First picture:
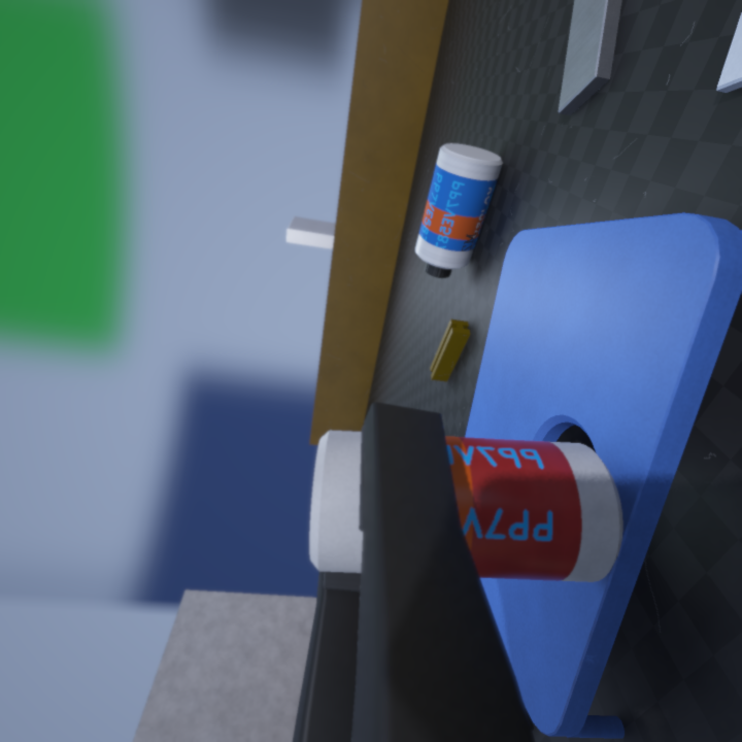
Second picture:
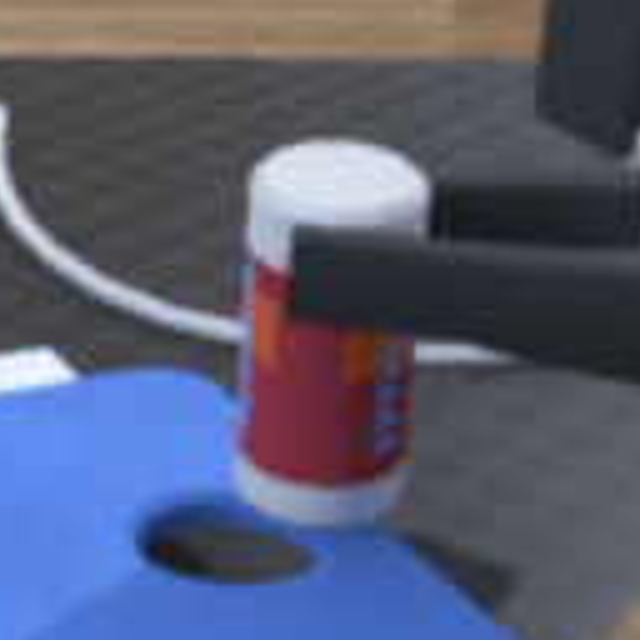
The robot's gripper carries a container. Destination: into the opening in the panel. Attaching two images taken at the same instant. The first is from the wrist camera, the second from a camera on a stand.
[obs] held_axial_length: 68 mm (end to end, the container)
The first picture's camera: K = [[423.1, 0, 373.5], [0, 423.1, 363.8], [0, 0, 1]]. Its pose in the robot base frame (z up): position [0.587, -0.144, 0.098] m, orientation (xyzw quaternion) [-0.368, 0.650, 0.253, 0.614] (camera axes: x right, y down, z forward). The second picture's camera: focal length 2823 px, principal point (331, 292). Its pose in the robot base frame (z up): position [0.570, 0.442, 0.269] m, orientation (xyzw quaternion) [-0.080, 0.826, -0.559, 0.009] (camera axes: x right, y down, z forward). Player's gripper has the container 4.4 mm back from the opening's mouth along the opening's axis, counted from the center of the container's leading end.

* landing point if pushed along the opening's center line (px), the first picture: (603, 511)
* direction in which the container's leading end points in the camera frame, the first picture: [1.00, 0.06, 0.04]
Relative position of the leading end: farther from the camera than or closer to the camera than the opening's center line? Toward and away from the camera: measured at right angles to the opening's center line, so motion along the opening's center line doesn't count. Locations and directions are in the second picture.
farther
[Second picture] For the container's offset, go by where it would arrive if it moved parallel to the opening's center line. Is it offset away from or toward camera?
Away
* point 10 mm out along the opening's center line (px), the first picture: (526, 477)
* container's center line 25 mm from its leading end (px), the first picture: (488, 504)
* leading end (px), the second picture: (318, 488)
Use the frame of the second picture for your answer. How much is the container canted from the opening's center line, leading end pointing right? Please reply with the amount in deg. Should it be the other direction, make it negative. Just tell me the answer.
1
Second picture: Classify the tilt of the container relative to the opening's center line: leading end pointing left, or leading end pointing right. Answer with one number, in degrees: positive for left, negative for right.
-1
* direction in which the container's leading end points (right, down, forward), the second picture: [-0.06, 0.88, 0.47]
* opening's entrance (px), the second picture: (229, 535)
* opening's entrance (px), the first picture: (557, 480)
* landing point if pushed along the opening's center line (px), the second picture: (316, 508)
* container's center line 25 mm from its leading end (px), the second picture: (326, 376)
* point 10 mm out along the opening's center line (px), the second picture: (232, 487)
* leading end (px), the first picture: (587, 509)
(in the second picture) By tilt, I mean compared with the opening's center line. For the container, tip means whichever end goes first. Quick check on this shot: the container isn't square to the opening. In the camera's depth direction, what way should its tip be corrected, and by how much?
Toward the camera, 6°
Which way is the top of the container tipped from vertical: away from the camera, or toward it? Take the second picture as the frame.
toward
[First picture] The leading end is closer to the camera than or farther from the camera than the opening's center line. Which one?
closer
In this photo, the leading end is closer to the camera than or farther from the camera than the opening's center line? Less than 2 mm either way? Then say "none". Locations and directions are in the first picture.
closer
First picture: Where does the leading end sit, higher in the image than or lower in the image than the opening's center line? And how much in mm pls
6.9 mm lower
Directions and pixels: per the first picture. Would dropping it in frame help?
No
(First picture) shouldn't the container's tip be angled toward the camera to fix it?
no
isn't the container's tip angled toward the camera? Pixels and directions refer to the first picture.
yes
